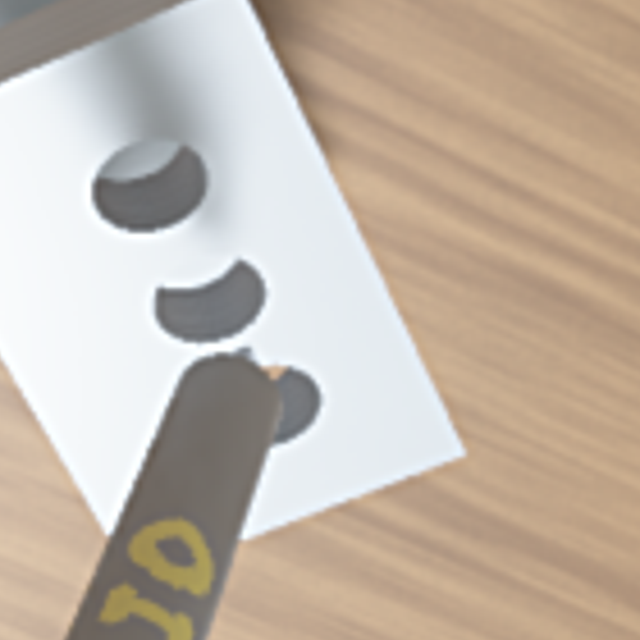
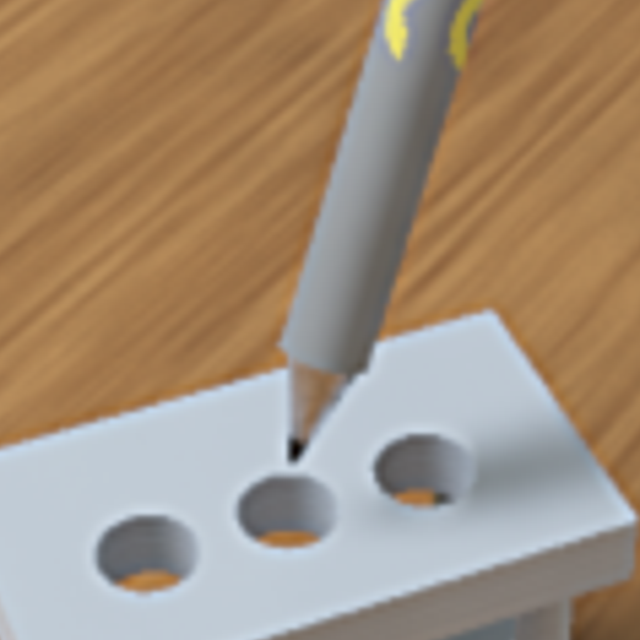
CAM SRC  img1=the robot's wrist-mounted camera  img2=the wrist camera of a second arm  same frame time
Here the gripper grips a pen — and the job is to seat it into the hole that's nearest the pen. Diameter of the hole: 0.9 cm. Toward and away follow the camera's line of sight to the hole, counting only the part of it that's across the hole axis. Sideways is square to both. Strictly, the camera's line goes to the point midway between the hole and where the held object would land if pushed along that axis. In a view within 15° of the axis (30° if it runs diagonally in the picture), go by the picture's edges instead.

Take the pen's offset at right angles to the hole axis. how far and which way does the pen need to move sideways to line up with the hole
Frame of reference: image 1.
1.2 mm left
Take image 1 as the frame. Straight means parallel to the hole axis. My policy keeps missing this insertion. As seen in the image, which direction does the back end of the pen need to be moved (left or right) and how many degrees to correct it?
Right, 16 degrees
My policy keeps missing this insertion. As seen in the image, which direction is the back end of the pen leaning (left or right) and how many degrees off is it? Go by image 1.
Left, 16 degrees
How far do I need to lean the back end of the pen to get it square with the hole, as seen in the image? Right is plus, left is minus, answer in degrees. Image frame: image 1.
16°
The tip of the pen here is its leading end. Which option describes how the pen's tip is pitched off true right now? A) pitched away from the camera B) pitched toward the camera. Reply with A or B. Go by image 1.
A
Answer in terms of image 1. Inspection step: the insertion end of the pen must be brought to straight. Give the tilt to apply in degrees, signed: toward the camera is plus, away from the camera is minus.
24°
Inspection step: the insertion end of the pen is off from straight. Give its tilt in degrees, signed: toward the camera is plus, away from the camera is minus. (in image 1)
-24°
